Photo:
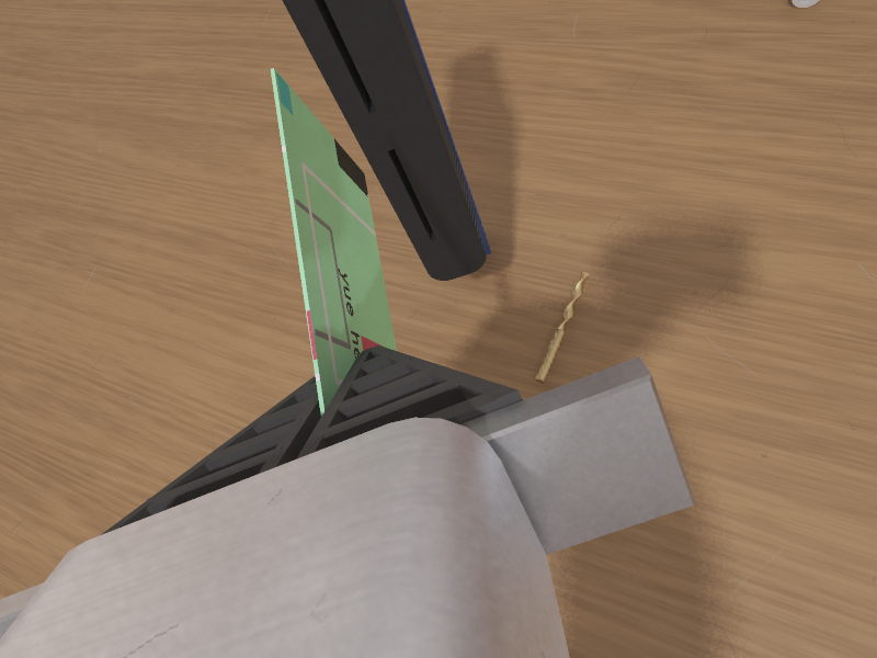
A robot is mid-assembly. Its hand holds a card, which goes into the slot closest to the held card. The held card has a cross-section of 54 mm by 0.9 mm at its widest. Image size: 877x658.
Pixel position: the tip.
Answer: x=324, y=128
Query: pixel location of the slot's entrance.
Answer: x=338, y=40
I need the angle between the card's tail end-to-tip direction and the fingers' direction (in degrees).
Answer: 53 degrees
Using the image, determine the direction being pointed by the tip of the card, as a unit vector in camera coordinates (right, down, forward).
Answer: [-0.19, -0.95, 0.25]
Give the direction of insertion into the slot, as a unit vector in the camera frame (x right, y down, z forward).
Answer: [-0.19, -0.84, 0.50]
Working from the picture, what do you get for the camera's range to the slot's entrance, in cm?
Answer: 19.8 cm
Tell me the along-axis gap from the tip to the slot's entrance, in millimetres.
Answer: 32.9 mm
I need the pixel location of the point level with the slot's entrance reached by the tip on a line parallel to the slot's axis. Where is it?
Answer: x=313, y=52
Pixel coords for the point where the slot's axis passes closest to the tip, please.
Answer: x=352, y=116
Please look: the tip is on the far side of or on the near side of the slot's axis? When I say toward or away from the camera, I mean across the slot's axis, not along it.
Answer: Far side
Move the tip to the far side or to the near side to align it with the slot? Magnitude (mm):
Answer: Near side, 2.8 mm
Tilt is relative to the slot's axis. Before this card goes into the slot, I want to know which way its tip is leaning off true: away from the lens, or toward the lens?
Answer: Toward the lens
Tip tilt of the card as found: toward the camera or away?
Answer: As found, the tip is tilted 16° toward the camera.
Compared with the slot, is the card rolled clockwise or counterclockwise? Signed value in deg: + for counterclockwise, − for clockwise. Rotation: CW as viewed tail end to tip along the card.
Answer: +3
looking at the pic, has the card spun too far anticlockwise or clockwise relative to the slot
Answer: anticlockwise
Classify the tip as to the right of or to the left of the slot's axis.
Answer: Left
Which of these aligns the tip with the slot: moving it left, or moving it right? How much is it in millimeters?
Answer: Right, 7.8 mm
